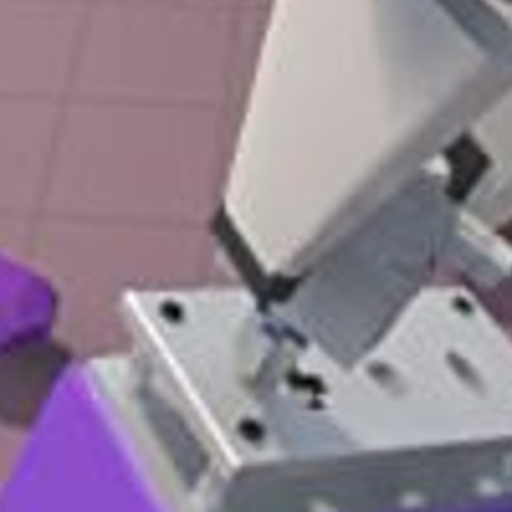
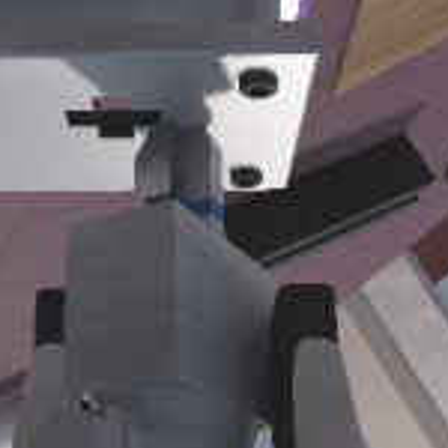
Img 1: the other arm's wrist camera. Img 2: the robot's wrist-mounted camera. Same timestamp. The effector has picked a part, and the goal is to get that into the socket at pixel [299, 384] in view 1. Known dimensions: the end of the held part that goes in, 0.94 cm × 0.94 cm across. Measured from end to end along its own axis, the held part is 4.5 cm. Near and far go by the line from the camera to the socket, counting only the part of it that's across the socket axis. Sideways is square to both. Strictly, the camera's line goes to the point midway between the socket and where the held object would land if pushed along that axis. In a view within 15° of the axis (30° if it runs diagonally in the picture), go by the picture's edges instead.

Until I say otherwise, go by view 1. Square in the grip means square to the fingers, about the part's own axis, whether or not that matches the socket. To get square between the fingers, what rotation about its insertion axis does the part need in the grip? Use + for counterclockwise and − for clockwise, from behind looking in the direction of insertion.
-27°
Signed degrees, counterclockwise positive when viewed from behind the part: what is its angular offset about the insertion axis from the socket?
+27
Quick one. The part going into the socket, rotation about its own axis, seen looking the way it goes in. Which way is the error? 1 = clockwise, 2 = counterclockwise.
2
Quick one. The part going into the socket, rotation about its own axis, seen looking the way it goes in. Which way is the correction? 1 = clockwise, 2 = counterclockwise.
1
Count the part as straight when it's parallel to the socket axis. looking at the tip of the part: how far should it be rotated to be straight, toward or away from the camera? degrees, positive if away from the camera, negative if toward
-3°
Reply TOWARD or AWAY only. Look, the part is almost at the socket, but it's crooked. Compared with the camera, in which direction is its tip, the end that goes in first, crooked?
AWAY
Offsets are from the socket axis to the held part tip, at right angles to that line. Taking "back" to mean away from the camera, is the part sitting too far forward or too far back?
too far forward
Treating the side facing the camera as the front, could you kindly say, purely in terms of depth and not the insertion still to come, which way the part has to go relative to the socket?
Toward the back
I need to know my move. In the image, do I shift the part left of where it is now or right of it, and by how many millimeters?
Right of it, 7.2 mm
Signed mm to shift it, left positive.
-7.2 mm
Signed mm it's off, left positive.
7.2 mm
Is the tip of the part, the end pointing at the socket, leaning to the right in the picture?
No
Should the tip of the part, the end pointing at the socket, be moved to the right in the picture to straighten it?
Yes
